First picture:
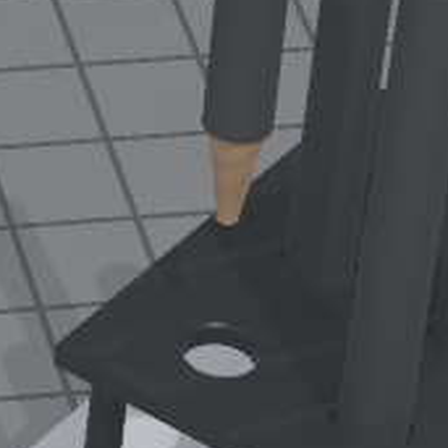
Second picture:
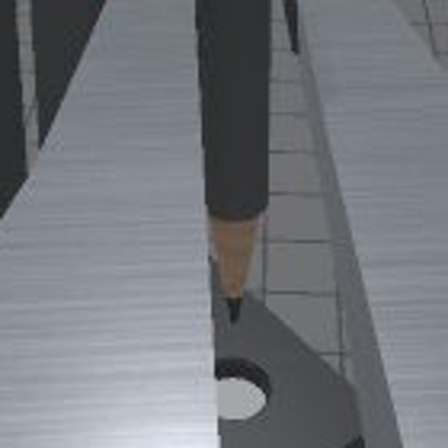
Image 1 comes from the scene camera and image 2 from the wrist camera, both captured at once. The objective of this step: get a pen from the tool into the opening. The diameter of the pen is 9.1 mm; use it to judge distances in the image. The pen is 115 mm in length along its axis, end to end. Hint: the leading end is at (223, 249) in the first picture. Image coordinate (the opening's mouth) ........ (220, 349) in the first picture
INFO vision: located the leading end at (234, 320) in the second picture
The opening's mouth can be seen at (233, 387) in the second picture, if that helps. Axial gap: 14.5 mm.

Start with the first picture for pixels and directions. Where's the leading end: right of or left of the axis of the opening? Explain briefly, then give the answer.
Leading end at (223, 249), opening at (220, 349)
Gap along the axis ≈ 14.5 mm
Pushed straight in, it lands at (212, 335)
Its miss has a component of 9.8 px left
Scale that way ≈ 7.77 px/mm
Offset = 9.8 / 7.77 = 1.3 mm
=> Left
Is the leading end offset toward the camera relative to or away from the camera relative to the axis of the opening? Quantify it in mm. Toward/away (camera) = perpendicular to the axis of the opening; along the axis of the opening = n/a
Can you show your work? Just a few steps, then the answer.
The first picture: leading end at (223, 249), opening at (220, 349)
The second picture: leading end at (234, 320), opening at (233, 387)
Let g be the gap along the axis, d the offset away from the first picture's camera, and s the offset to the right in the first picture
s ≈ -1.3 mm
In the first picture it looks 12.7 mm out along the axis: 0.77 g + 0.64 d = 12.7
In the second picture it looks 8.0 mm out along the axis: 0.69 g - 0.67 d + 0.27 s = 8.0
Solving: g = 14.5 mm, d = 2.4 mm
=> Away, 2.4 mm
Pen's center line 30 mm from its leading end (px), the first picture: (244, 60)
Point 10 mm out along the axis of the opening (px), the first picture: (228, 290)
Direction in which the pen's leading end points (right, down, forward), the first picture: [0.00, 0.83, 0.56]
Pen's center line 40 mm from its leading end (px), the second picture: (233, 68)
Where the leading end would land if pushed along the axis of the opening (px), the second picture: (235, 404)
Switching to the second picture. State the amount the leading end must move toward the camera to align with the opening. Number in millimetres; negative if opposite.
-2.8
